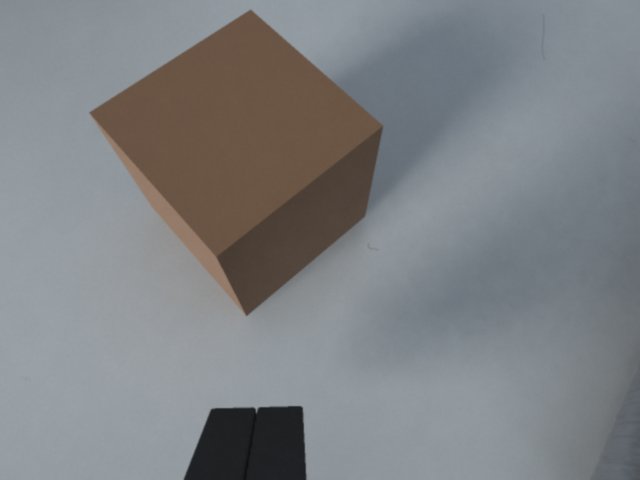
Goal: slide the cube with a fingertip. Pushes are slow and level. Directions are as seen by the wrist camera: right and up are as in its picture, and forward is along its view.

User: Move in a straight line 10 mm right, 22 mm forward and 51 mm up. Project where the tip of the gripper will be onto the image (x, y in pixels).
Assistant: (317, 161)

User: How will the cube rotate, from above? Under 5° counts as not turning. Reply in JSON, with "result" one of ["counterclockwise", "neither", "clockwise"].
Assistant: {"result": "counterclockwise"}

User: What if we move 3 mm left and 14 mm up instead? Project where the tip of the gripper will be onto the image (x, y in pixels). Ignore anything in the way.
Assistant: (239, 359)

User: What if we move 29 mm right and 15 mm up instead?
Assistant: (428, 350)
